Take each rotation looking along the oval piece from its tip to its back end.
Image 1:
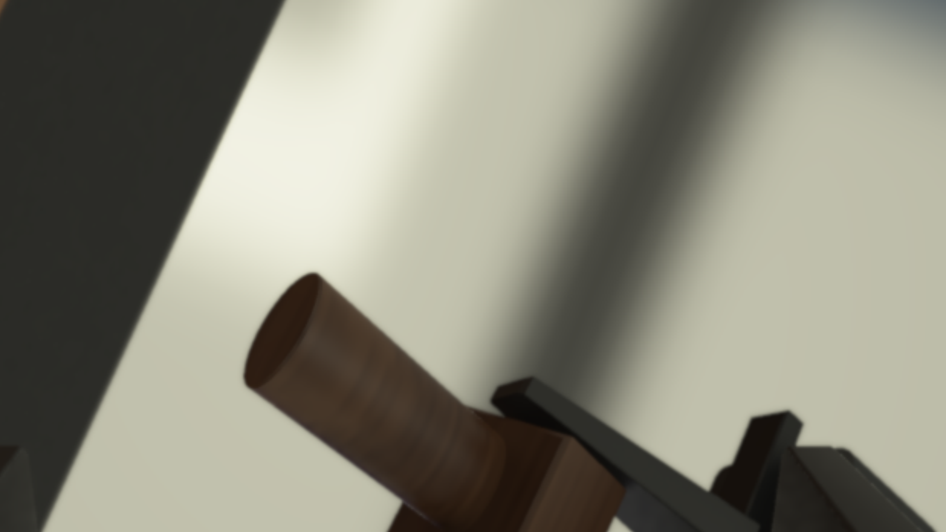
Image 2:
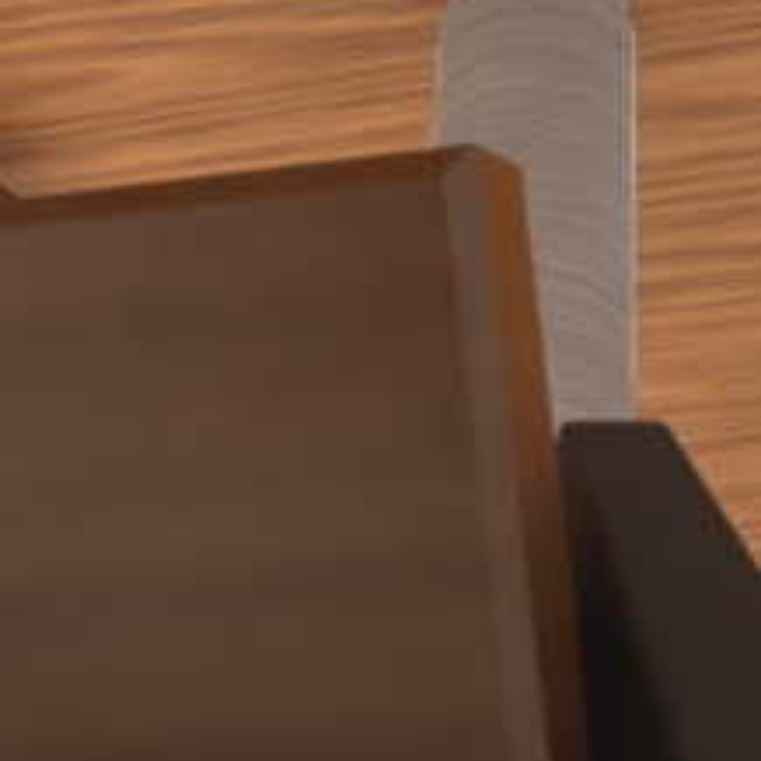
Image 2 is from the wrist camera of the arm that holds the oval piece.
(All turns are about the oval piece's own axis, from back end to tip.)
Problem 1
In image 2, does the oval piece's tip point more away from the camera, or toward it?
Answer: away
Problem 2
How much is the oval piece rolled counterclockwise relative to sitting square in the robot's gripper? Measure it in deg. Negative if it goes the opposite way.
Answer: -6
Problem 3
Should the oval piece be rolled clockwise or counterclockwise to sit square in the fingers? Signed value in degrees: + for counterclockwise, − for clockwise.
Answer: 6
